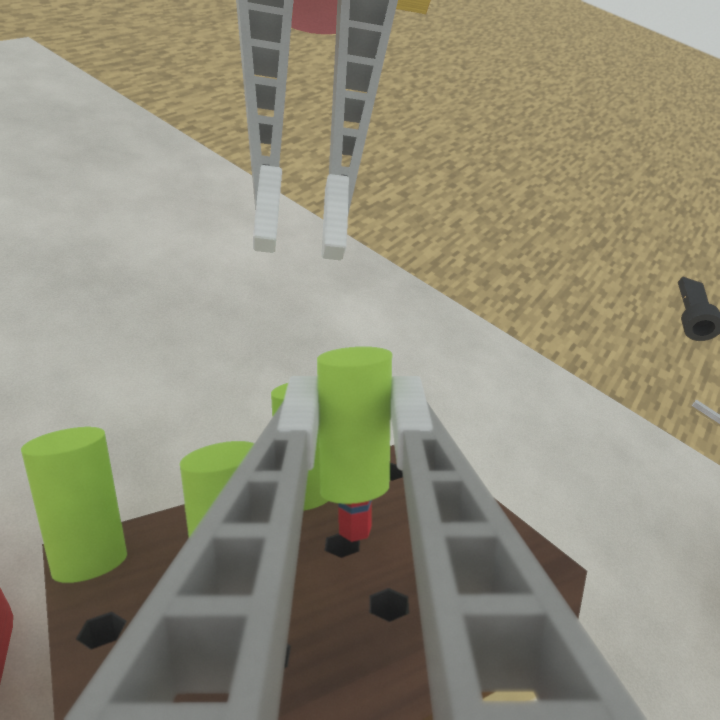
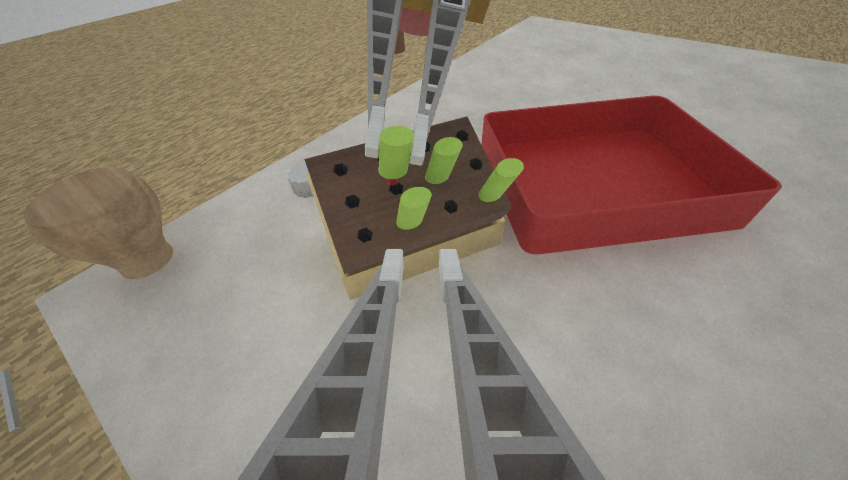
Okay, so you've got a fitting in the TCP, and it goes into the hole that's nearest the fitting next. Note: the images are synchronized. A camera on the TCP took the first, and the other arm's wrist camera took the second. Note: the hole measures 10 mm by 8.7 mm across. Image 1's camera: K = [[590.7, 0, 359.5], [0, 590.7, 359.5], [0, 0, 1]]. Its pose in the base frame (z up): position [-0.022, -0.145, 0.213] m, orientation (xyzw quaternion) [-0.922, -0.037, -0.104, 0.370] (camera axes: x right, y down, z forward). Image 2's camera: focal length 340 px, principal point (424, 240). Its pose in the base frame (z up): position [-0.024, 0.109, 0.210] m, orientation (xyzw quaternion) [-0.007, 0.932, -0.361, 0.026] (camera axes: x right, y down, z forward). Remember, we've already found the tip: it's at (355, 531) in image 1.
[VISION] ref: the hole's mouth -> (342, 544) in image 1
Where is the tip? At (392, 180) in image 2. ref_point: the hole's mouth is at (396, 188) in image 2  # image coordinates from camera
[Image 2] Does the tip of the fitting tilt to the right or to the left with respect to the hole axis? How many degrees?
0°
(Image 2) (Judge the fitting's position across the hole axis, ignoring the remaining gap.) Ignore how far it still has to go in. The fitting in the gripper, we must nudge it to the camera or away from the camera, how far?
To the camera, 2.3 mm.
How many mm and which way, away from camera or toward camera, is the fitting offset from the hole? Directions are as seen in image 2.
2.3 mm away from the camera.
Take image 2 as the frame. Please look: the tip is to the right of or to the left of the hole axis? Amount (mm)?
3.4 mm left
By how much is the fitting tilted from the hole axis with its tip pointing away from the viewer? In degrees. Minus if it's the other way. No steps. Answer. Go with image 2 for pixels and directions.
0
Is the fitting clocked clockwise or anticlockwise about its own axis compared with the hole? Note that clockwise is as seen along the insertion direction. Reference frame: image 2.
clockwise
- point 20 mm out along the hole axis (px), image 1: (341, 481)
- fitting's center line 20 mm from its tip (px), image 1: (355, 466)
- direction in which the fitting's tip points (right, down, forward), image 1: [0.00, 0.93, 0.38]
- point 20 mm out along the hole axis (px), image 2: (398, 173)
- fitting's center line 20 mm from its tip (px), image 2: (393, 164)
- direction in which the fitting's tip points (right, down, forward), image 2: [-0.14, 0.30, 0.94]
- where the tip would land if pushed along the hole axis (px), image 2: (391, 184)
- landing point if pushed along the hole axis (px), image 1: (355, 549)
